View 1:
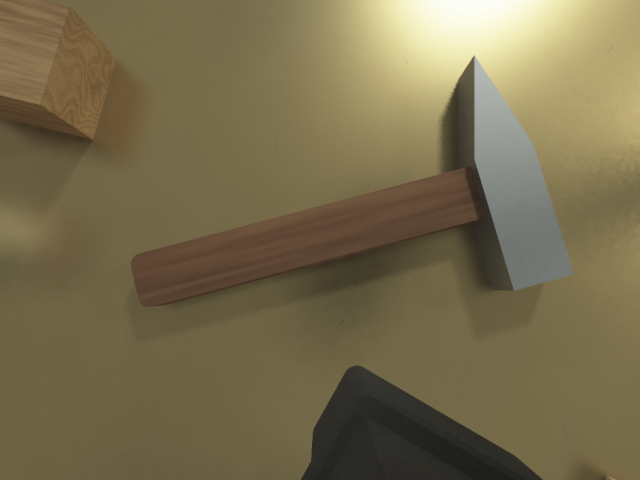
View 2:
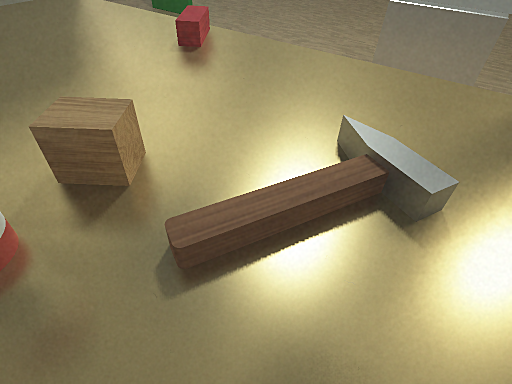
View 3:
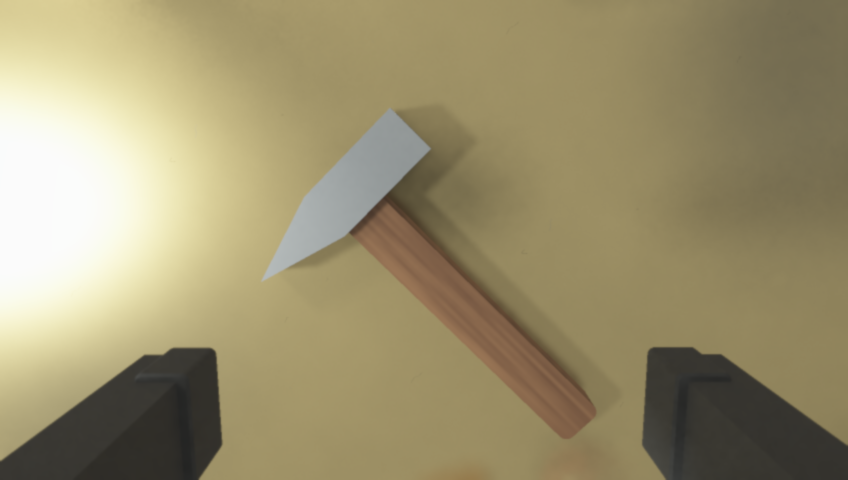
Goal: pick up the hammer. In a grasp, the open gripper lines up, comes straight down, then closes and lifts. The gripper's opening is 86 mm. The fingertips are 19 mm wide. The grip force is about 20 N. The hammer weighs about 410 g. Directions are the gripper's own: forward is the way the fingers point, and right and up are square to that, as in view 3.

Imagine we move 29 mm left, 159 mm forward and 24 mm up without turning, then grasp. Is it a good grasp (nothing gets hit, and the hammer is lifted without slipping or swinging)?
Yes.
